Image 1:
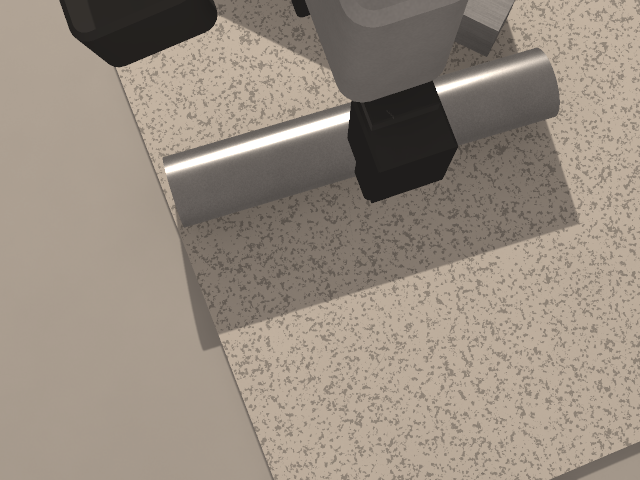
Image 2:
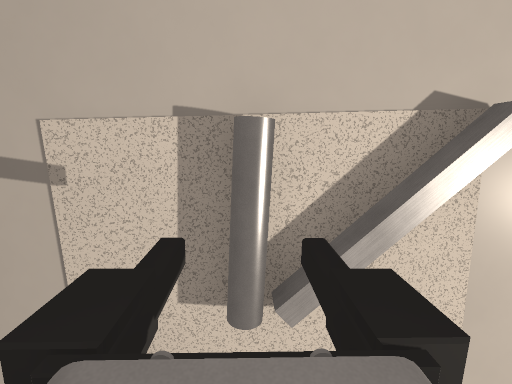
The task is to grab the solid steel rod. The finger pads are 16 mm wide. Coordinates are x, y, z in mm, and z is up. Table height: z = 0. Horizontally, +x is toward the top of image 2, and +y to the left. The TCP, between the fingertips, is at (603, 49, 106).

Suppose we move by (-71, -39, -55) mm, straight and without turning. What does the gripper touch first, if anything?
Nothing

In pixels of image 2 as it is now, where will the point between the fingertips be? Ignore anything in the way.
(294, 306)

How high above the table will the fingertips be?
51 mm
